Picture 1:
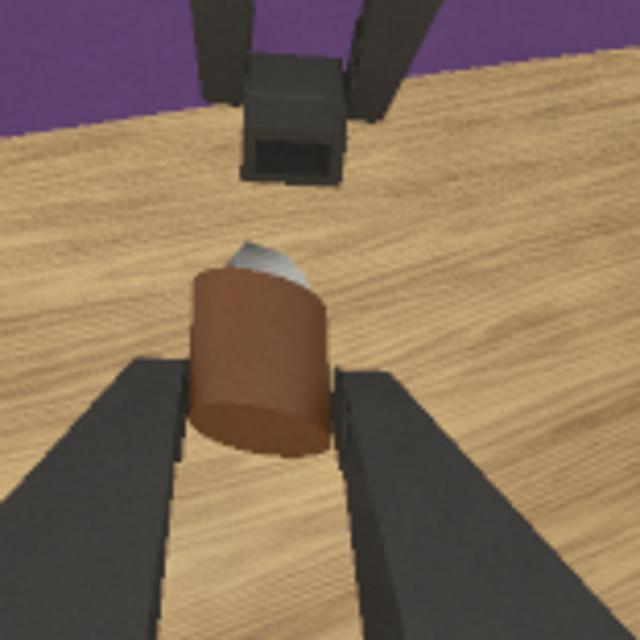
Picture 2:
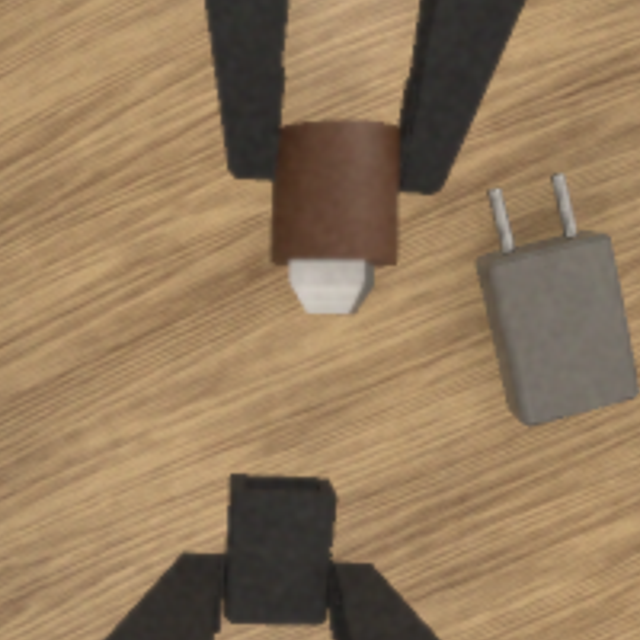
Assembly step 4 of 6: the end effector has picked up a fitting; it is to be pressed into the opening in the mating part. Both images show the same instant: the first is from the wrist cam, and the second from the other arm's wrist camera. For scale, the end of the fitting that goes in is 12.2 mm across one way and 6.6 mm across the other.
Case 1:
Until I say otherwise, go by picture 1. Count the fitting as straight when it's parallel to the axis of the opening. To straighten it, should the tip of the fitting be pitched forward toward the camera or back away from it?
The tip should be pitched back away from the camera.

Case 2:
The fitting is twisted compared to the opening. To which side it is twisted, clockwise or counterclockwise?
Clockwise

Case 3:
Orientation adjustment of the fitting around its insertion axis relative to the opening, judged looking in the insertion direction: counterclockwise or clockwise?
counterclockwise

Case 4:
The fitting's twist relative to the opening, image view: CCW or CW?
CW

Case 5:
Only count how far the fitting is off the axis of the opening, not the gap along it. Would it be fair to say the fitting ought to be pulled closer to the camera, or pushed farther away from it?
pushed

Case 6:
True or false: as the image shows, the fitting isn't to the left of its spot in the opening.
False

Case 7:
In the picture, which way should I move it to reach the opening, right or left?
right

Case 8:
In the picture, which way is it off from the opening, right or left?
left

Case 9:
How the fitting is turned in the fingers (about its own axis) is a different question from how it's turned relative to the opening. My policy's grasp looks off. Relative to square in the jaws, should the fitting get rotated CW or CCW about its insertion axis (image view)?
CCW
